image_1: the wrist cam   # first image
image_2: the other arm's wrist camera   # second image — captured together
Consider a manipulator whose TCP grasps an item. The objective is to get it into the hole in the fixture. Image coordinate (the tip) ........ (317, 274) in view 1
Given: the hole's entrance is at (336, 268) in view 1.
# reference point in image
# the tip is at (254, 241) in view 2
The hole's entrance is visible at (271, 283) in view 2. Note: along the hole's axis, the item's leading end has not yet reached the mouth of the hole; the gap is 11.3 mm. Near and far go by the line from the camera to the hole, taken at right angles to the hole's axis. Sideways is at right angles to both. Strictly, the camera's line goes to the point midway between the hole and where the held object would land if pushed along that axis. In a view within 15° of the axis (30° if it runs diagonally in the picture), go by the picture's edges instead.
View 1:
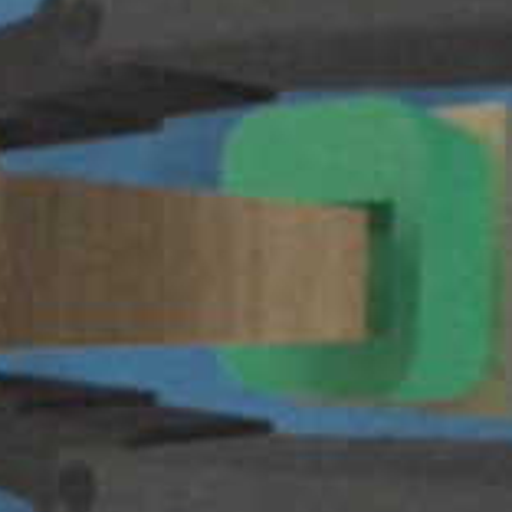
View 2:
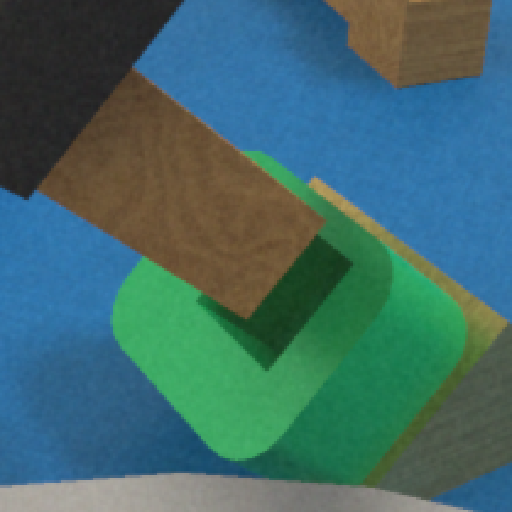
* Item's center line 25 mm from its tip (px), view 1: (215, 269)
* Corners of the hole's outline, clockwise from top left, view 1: (286, 204), (393, 199), (389, 337), (281, 333)
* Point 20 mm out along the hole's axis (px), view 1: (263, 258)
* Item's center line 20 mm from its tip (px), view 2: (181, 189)
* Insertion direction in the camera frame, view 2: [0.60, 0.42, 0.68]
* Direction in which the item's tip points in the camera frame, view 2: [0.58, 0.40, 0.71]
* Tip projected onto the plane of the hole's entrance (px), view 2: (293, 268)
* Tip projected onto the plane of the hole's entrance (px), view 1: (357, 278)
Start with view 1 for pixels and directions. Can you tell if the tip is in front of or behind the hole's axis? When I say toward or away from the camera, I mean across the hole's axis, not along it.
In front
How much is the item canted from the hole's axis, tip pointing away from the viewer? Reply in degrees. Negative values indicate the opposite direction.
0
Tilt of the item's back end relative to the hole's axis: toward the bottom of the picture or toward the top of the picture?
Down
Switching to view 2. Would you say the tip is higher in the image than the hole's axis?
Yes
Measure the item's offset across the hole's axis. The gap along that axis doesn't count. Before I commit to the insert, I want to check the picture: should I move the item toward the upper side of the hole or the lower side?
Move it toward the lower side in the picture.
